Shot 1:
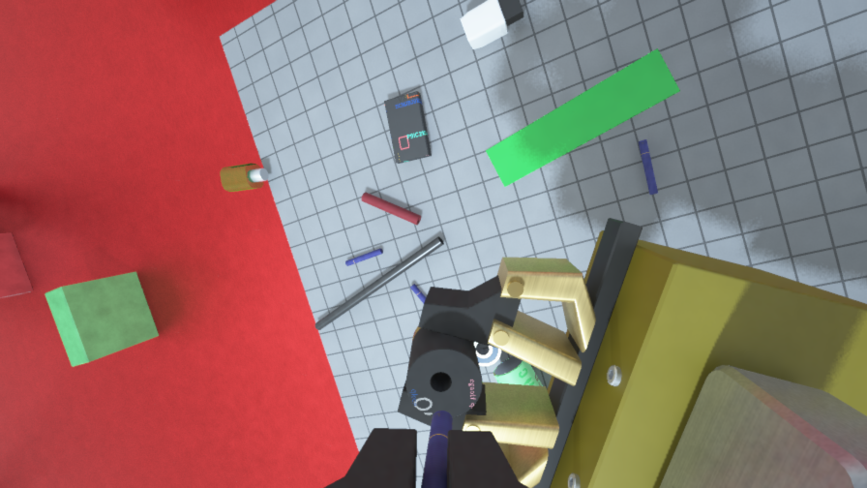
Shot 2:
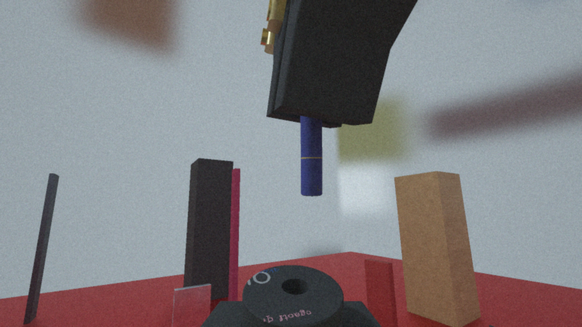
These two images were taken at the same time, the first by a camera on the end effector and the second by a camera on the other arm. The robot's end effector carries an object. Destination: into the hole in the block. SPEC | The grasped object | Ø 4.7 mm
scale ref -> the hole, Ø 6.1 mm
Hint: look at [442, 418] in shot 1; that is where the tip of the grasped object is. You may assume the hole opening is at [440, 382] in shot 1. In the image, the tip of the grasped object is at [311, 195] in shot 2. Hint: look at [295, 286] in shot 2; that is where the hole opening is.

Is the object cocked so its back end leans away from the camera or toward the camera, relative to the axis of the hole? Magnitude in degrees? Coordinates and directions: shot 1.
Away, 1°
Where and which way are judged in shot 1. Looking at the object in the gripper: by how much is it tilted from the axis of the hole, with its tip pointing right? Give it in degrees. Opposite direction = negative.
+5
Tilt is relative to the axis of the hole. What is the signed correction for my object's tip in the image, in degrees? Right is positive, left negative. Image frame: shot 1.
-5°
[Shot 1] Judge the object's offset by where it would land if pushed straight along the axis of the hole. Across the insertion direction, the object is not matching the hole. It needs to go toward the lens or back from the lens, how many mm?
Back from the lens, 3.0 mm.
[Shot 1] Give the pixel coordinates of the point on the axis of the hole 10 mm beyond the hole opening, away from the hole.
[441, 403]
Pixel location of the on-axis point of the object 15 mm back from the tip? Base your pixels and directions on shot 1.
[436, 471]
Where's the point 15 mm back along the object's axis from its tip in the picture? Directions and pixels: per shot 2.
[311, 125]
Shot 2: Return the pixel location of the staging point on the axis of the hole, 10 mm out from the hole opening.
[296, 242]
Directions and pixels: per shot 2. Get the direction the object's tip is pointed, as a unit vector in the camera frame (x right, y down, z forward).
[0.01, 1.00, 0.01]
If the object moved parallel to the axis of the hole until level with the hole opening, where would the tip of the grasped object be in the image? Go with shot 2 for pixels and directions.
[308, 285]
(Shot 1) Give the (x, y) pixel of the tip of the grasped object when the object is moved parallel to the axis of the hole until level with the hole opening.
[441, 372]
